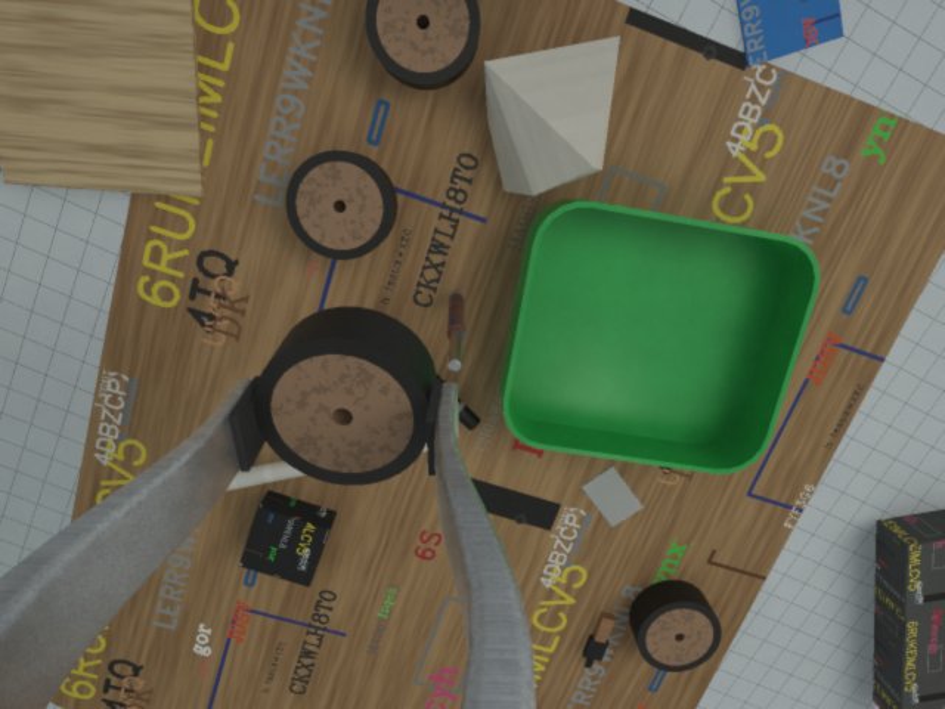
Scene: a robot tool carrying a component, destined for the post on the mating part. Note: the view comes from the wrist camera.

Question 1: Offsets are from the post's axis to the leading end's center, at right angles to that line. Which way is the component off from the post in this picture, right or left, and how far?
Left, 26.8 mm
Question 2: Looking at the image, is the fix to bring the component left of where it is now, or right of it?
The fix is to bring it right.
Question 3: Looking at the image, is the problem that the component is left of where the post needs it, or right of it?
It's left of it.
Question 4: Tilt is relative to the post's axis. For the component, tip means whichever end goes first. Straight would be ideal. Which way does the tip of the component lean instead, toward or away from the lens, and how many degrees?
Toward the lens, 13°
